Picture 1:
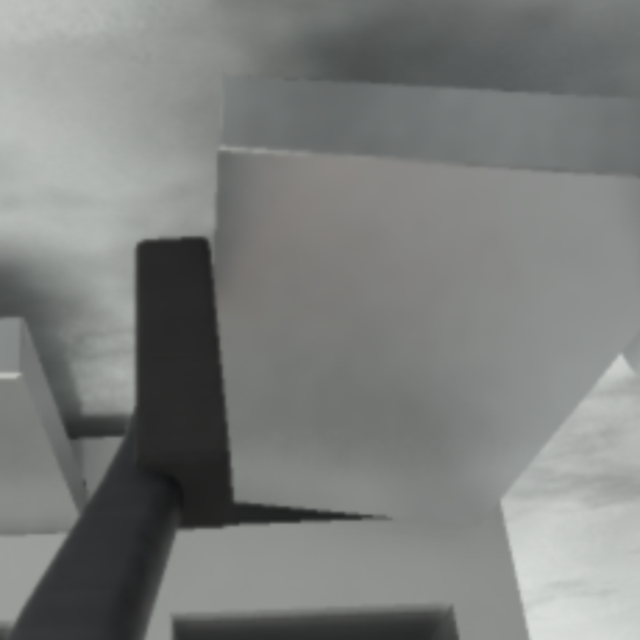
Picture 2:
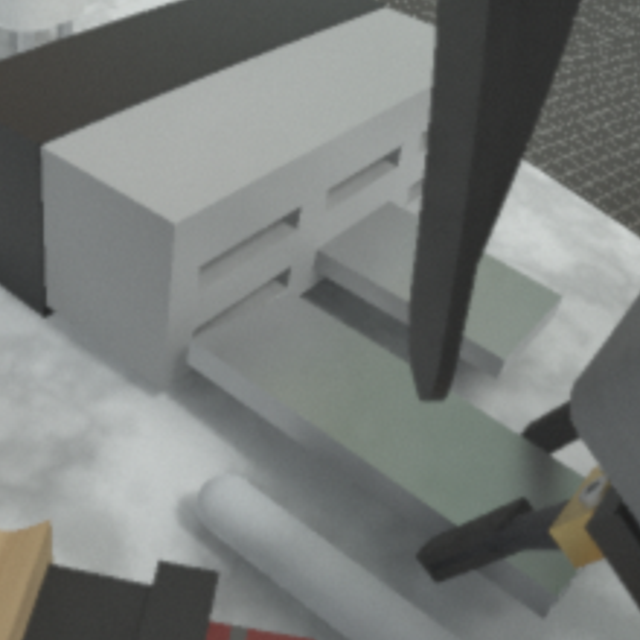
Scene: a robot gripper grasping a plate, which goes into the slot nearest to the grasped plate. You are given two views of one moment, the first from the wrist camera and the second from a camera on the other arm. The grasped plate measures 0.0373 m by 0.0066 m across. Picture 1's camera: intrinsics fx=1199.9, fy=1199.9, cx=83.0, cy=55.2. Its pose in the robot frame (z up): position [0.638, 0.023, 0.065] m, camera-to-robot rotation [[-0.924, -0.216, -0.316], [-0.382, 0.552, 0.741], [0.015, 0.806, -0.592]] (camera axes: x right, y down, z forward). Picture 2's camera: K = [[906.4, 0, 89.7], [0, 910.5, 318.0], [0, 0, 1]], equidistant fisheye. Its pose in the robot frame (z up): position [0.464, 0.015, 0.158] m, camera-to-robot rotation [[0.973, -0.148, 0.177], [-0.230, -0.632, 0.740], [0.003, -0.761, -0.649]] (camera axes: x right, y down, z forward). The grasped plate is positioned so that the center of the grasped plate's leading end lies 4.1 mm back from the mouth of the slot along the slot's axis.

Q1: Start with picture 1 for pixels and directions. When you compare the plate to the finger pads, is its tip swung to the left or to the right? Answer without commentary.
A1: left

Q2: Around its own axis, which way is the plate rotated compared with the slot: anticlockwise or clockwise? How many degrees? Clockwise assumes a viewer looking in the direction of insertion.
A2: 7.8° clockwise

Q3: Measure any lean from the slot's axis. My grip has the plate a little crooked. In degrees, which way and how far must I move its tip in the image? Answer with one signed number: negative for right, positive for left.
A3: -2.5°

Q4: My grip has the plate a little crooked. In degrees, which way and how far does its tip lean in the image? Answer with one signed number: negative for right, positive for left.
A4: 2.5°

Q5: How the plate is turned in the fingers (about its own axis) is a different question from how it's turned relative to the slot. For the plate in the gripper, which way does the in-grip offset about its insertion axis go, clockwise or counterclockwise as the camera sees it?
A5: clockwise

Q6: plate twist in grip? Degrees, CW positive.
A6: +7.8°

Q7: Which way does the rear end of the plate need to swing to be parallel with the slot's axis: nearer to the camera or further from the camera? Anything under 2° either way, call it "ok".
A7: ok

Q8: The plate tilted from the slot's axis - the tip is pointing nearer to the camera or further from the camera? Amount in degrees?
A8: 1.3° further

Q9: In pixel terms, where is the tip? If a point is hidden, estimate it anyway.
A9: (339, 488)

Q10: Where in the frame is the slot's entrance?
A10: (296, 495)

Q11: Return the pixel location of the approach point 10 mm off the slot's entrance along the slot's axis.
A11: (299, 474)

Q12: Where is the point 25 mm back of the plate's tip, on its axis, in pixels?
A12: (360, 434)

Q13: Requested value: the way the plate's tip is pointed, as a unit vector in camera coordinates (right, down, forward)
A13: [0.07, 0.56, 0.82]

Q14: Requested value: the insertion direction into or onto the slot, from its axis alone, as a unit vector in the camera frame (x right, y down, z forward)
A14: [0.11, 0.59, 0.80]

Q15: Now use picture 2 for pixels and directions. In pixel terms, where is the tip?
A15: (240, 325)

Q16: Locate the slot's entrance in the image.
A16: (243, 308)

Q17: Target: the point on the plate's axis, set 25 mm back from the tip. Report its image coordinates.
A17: (319, 377)

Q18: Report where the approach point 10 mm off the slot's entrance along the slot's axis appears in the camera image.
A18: (274, 327)

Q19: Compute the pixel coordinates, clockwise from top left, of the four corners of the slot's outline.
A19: (192, 330), (291, 265), (287, 288), (190, 354)

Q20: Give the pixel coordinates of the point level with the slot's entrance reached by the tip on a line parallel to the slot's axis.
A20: (228, 317)

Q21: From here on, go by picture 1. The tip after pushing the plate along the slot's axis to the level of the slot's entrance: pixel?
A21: (338, 496)

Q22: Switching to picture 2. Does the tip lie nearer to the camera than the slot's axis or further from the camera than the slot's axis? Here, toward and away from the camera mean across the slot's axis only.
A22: nearer
